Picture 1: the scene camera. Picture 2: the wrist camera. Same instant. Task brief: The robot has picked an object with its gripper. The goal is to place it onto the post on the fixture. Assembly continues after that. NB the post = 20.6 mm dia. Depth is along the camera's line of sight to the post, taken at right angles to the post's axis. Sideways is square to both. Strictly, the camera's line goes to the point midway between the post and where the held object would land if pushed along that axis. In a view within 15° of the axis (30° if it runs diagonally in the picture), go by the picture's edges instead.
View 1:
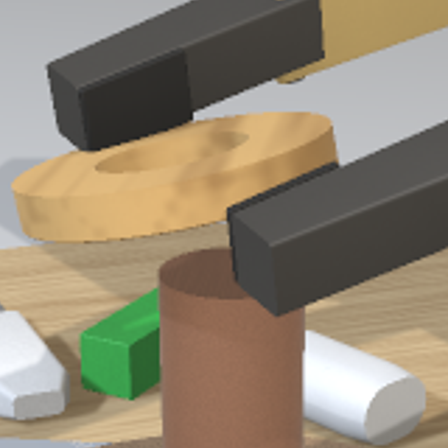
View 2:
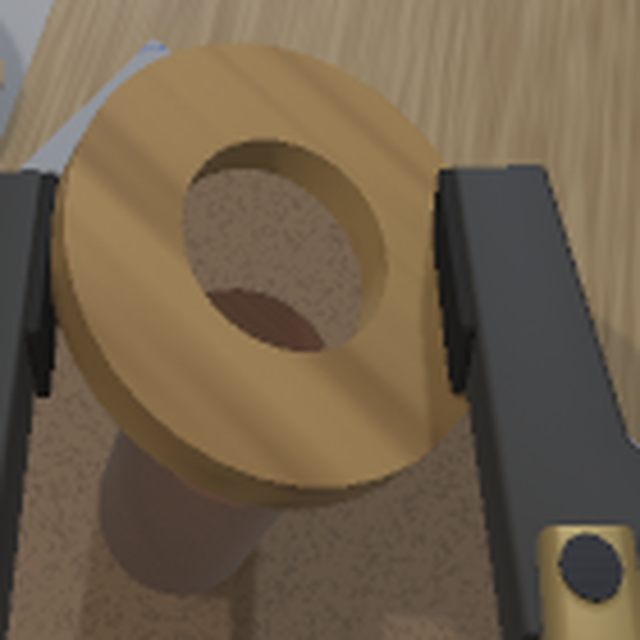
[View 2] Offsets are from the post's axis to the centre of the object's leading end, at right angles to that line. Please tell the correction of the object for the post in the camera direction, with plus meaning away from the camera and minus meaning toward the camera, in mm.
-7.1 mm
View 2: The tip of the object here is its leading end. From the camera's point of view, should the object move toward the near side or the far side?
Toward the near side.
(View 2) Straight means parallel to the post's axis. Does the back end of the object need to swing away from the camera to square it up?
No
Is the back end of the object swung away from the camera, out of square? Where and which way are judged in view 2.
Yes
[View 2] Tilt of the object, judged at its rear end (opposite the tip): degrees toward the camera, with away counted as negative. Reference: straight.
-10°
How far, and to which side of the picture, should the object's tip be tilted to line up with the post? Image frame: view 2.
7° to the right
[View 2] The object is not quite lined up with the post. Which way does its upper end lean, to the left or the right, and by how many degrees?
To the right, 7°
